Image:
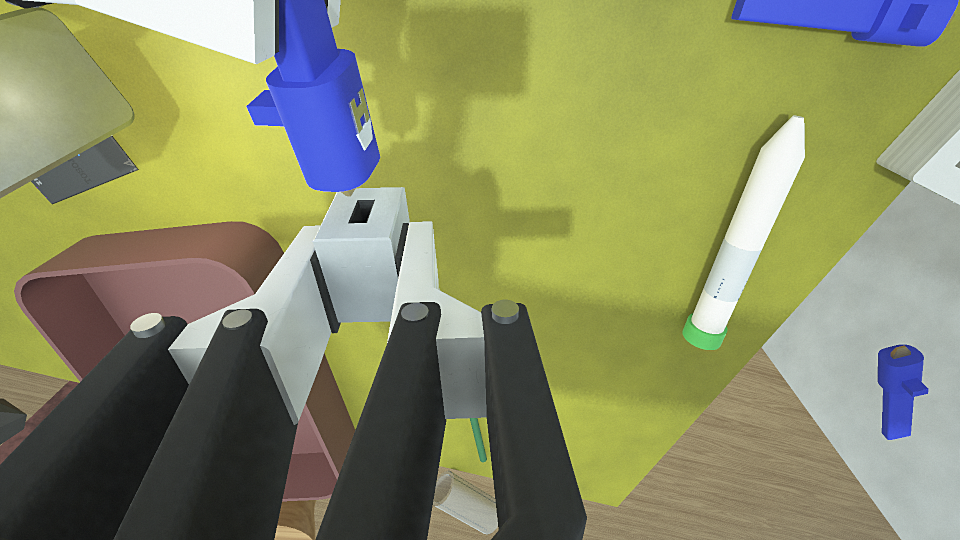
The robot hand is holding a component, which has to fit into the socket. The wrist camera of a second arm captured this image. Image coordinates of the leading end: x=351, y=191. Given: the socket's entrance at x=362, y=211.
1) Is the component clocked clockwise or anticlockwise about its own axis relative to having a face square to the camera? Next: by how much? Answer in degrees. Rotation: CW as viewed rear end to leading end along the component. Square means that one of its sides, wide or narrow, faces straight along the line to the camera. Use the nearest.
32° clockwise

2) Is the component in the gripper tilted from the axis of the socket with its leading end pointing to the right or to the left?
right

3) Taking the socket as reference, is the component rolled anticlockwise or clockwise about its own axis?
clockwise

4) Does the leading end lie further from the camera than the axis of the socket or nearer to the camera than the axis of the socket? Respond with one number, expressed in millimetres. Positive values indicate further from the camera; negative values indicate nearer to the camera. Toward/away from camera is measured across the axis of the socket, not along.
4.1

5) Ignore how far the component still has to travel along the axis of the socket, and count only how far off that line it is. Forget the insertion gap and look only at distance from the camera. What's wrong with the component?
Too far from the camera.

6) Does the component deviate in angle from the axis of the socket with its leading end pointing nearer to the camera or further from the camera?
further

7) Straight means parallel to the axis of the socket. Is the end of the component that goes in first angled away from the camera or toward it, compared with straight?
away
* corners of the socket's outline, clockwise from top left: x=358, y=200, x=373, y=200, x=365, y=222, x=349, y=222
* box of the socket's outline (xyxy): [349, 200, 373, 222]
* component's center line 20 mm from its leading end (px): x=324, y=106
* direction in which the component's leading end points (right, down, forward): [0.06, 0.70, 0.71]
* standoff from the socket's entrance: 3.1 mm
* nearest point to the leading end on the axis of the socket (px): x=359, y=198
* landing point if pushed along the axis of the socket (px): x=354, y=203
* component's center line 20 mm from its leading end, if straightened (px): x=330, y=101
